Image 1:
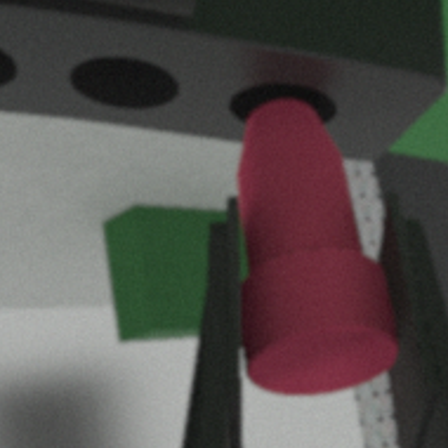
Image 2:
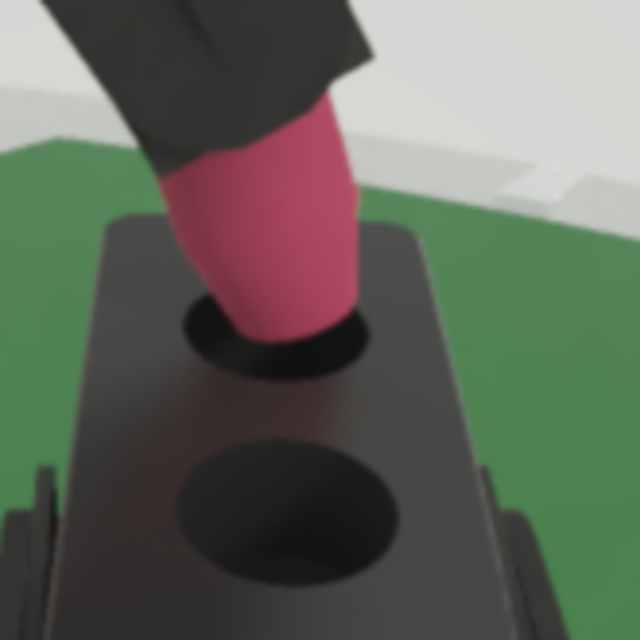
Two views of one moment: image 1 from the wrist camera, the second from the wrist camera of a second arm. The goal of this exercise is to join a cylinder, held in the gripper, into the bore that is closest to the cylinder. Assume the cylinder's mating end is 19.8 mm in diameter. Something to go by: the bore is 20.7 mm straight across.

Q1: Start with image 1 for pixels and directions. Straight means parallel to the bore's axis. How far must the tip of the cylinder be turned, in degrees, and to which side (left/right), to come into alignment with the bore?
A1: 9 degrees, right
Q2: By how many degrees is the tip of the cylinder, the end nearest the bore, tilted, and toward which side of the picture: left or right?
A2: 9° to the left
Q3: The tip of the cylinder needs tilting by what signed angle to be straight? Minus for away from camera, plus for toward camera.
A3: +17°
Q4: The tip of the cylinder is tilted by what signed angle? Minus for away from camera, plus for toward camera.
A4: -17°
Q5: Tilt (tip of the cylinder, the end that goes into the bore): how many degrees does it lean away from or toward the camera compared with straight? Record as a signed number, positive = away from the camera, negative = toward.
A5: 17°
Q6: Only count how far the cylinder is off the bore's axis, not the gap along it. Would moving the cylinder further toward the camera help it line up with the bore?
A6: Yes
